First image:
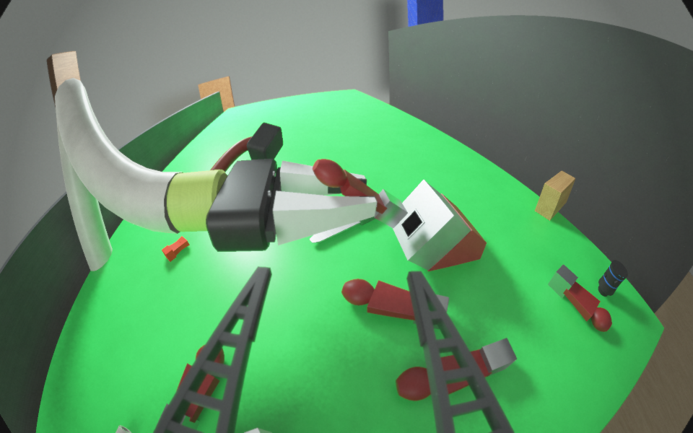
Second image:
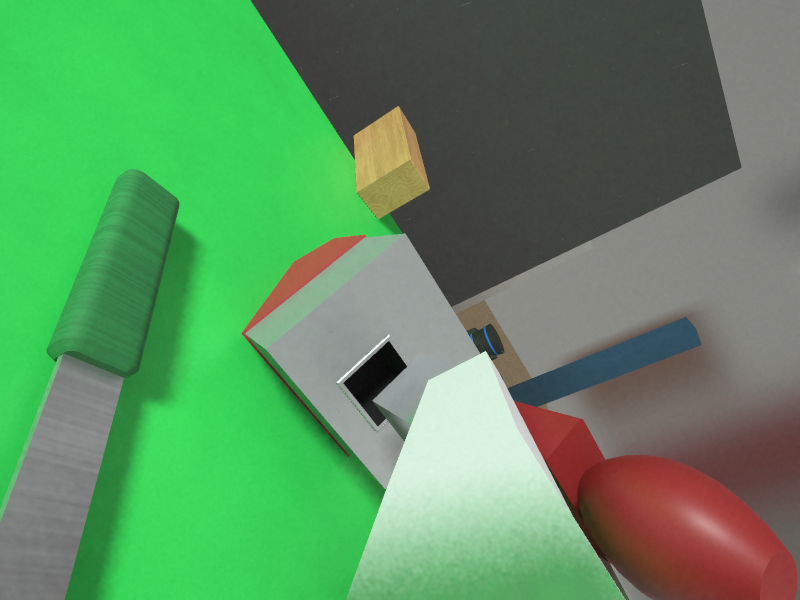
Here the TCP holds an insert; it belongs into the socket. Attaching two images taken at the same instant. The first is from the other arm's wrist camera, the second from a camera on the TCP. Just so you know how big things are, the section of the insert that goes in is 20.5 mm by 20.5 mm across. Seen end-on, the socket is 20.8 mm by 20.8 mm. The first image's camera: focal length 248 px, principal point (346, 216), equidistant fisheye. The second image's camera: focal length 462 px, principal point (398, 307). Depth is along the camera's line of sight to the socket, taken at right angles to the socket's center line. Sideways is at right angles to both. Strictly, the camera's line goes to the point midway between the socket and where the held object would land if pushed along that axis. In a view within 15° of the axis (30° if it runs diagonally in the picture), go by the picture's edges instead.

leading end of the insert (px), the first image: (397, 214)
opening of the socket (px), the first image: (411, 223)
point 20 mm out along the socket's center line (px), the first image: (397, 214)
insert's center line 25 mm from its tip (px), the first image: (378, 202)
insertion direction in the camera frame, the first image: [0.79, 0.42, 0.45]
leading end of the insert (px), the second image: (414, 399)
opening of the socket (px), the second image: (383, 383)
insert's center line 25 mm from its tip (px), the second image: (464, 426)
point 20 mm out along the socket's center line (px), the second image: (413, 399)
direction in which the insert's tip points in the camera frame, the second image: [-0.48, -0.09, 0.87]
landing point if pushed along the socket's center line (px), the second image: (383, 383)
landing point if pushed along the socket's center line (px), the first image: (411, 223)
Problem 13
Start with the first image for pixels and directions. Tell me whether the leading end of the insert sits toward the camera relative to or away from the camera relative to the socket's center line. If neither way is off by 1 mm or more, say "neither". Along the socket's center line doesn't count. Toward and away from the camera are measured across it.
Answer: neither
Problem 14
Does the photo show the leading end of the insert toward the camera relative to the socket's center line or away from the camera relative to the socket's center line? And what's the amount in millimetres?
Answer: 0 mm
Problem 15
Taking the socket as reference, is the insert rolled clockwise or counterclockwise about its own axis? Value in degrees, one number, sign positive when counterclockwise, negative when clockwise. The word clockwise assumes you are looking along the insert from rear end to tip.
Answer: 0
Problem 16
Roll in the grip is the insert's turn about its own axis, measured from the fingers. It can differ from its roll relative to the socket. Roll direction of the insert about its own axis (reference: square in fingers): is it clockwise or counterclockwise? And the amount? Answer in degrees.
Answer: 0°
